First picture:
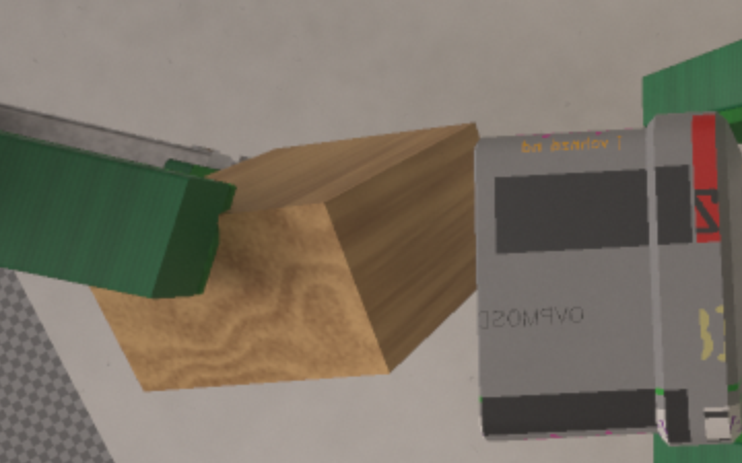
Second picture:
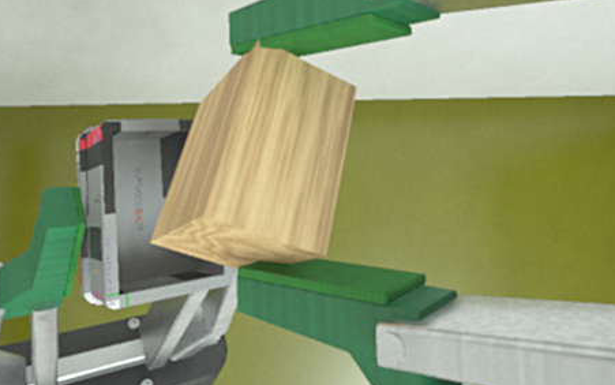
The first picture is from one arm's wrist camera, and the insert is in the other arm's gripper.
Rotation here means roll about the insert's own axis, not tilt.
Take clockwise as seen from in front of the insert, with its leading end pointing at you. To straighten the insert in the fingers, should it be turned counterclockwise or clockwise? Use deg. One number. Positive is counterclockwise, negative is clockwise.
-24
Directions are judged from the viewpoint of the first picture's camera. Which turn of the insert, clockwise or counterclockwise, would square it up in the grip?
clockwise
